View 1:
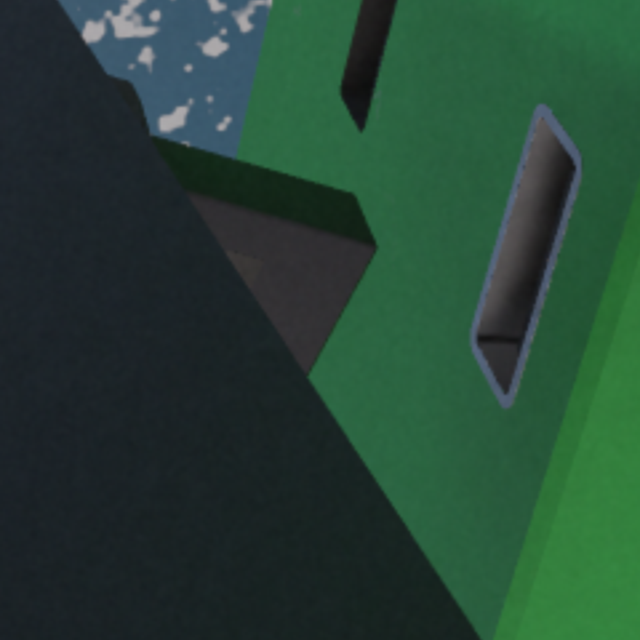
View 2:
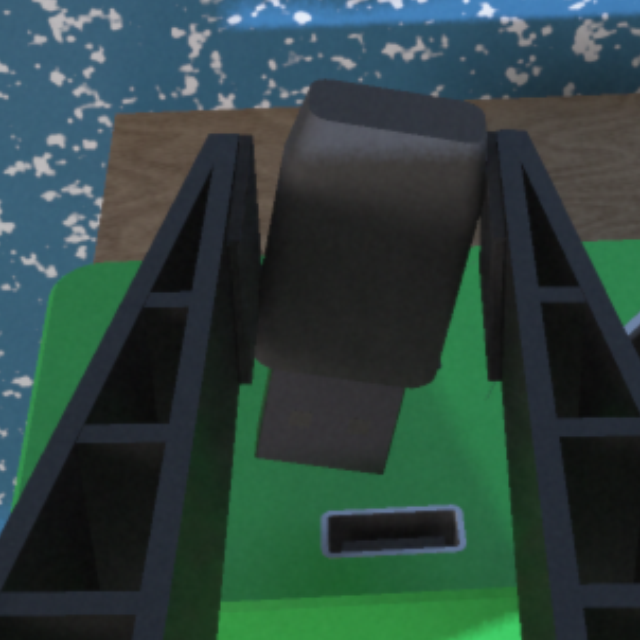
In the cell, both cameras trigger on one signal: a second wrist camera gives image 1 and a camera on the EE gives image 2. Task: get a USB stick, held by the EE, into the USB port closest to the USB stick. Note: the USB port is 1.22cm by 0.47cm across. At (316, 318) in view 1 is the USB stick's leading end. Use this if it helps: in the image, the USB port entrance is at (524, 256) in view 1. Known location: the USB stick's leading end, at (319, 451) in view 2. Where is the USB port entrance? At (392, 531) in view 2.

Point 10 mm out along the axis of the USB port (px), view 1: (308, 236)
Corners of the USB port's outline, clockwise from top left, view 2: (327, 516), (455, 509), (460, 546), (328, 553)
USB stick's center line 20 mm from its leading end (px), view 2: (358, 283)
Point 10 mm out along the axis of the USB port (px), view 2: (391, 453)
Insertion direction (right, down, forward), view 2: [0.01, 0.82, 0.58]
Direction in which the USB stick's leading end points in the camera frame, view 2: [-0.20, 0.81, 0.56]
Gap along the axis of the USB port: 7 mm
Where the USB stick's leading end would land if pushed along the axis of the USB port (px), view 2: (322, 507)
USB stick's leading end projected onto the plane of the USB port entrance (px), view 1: (465, 332)

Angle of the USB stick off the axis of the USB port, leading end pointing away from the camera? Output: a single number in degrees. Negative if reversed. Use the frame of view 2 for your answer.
0

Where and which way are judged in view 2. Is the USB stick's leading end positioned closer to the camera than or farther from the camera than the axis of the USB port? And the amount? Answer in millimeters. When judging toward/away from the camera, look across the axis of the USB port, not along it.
3 mm farther

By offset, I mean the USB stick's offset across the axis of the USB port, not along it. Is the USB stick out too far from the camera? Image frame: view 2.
Yes

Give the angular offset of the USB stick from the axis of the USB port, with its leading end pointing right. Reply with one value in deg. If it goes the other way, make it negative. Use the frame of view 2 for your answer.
-12

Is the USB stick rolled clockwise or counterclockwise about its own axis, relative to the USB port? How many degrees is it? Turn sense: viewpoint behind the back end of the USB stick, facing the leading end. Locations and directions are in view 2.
3° clockwise

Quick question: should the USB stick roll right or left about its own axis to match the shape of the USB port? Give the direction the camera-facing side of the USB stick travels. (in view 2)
Right

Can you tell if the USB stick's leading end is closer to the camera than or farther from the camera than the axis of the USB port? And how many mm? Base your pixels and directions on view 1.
6 mm farther

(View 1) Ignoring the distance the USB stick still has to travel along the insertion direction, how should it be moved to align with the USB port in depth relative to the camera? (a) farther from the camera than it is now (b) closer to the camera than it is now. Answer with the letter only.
b
